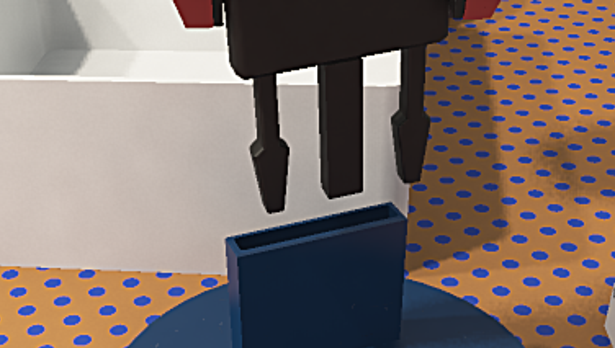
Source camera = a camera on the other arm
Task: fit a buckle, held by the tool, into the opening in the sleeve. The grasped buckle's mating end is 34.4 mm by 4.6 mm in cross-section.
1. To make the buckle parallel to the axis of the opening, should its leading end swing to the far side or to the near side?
near side
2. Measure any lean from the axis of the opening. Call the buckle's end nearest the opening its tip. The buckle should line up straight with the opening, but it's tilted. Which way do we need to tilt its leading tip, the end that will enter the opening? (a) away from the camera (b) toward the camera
b
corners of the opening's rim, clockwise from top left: (232, 238), (388, 204), (399, 215), (241, 251)
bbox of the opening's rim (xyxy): [232, 204, 399, 251]
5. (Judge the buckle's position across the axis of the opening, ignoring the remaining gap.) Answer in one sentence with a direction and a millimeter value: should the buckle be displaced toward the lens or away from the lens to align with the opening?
It should be displaced 7 mm away from the lens.
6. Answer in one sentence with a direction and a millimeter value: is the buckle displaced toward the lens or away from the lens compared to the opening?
It is displaced 7 mm toward the lens.
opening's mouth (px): (317, 227)
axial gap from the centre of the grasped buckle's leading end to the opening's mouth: 12 mm
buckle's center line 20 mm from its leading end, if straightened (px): (343, 92)
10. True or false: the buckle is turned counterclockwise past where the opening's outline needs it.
False
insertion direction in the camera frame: [0.03, 0.76, 0.64]
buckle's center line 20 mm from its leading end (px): (340, 95)
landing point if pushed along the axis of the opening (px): (340, 244)
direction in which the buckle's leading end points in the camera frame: [0.07, 0.72, 0.69]
